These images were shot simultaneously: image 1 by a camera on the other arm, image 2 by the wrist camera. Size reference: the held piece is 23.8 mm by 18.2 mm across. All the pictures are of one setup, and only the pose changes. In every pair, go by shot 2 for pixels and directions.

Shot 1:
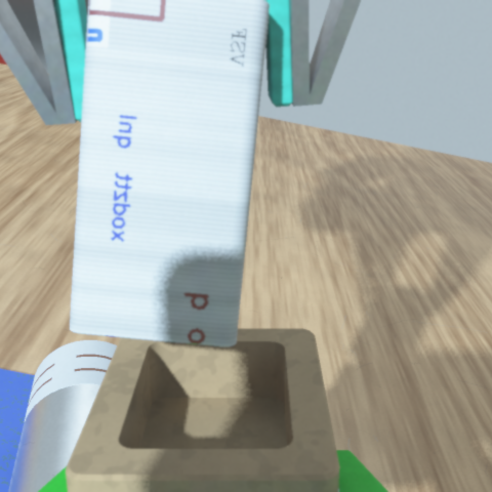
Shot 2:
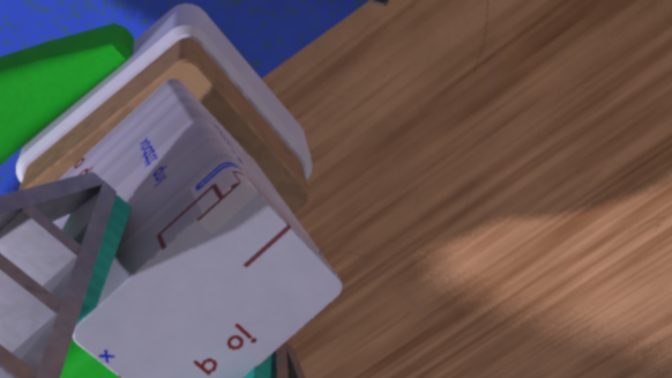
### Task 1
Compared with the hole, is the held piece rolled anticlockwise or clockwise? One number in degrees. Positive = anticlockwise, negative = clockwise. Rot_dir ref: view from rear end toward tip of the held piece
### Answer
0
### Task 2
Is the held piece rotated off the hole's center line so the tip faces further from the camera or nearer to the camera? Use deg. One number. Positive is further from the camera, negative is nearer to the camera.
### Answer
3
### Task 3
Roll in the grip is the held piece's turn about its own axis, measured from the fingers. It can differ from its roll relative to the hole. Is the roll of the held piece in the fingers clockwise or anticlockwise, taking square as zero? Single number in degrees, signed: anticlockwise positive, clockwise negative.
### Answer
-3
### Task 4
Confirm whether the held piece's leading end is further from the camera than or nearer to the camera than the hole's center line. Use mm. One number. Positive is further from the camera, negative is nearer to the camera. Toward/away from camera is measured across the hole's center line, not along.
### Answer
-6.6
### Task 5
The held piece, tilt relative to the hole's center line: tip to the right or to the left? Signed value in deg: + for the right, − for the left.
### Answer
-11
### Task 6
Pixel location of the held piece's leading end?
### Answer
x=153, y=182
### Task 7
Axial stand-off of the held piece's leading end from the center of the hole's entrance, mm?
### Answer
8.6 mm

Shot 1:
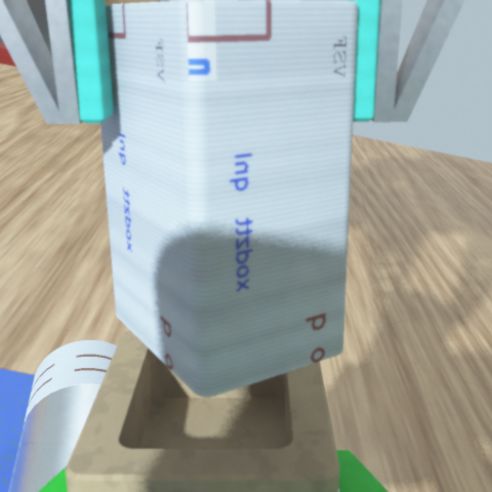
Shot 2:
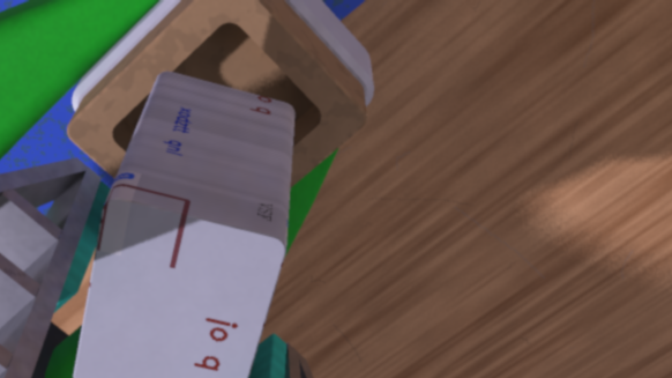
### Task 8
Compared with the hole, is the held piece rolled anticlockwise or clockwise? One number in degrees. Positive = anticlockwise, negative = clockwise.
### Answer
32
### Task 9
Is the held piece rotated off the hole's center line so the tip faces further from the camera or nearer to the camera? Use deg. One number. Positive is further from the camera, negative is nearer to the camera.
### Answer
0
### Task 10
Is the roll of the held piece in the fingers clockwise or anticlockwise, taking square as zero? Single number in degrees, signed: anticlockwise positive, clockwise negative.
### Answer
32
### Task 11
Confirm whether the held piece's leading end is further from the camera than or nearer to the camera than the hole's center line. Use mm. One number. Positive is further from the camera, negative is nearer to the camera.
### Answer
2.6
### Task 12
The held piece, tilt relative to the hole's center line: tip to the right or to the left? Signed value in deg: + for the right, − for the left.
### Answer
0
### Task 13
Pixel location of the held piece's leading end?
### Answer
x=209, y=169
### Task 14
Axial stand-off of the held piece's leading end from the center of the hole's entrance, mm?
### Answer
8.7 mm

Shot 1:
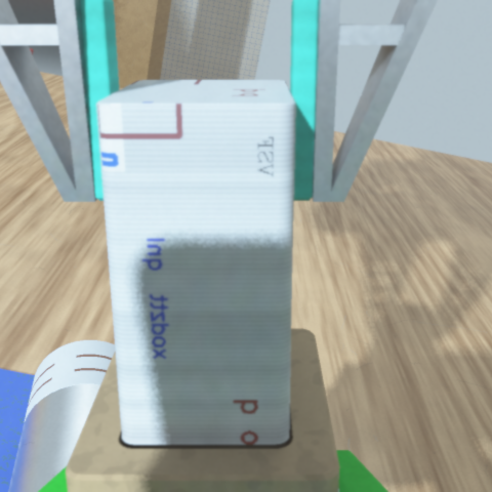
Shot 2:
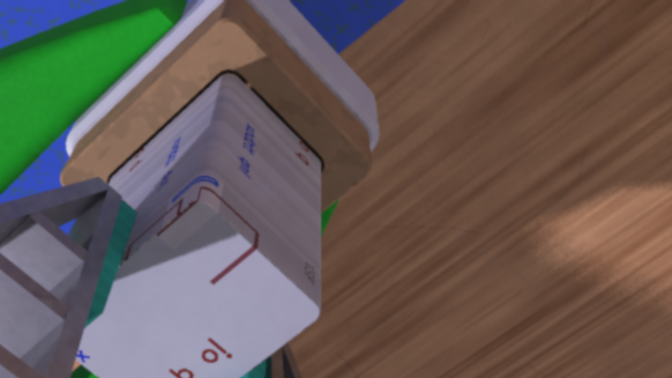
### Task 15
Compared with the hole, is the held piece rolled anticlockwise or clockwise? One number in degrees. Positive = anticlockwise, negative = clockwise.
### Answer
0
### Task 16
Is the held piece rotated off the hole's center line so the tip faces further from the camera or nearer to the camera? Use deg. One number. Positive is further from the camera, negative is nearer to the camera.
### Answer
0
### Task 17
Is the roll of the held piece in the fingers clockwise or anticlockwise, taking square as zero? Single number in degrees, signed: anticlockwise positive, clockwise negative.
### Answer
0
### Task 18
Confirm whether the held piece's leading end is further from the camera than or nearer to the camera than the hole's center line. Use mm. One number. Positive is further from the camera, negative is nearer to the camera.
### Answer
0.0
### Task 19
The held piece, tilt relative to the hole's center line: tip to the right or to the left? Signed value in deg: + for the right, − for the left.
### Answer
0
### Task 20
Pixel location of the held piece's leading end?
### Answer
x=215, y=174
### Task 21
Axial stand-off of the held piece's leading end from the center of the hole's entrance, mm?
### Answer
0.2 mm

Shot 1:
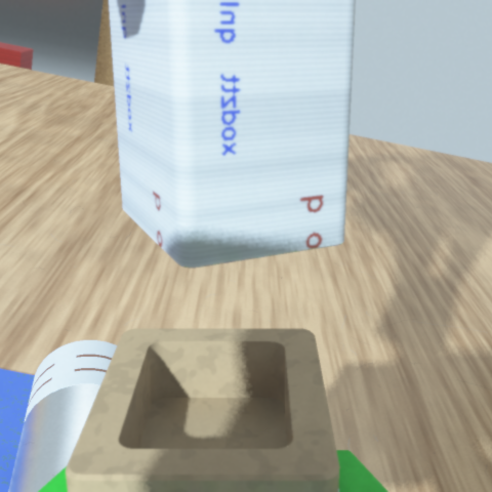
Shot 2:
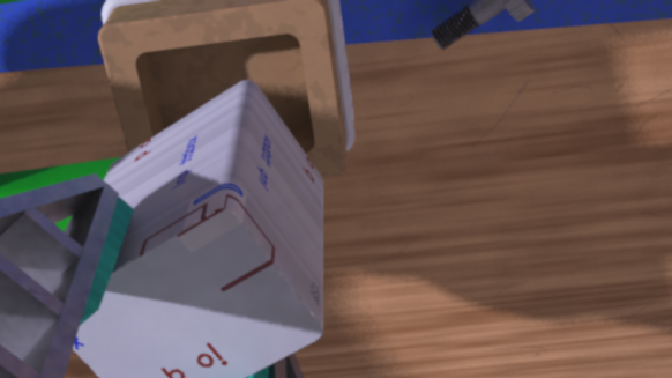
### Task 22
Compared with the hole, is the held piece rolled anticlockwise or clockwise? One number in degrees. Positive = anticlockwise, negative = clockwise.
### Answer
25
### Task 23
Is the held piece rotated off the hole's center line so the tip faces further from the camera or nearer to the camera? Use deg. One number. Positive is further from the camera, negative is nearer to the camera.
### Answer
0
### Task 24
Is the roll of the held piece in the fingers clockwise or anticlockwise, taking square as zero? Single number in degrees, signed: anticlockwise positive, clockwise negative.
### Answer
-10
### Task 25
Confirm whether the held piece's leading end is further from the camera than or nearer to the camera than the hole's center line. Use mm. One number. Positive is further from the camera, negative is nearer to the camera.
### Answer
1.8
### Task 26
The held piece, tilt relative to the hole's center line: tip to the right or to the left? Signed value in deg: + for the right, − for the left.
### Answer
0
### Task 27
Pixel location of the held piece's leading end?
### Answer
x=216, y=176
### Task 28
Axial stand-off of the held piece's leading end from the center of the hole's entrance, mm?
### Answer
21.3 mm
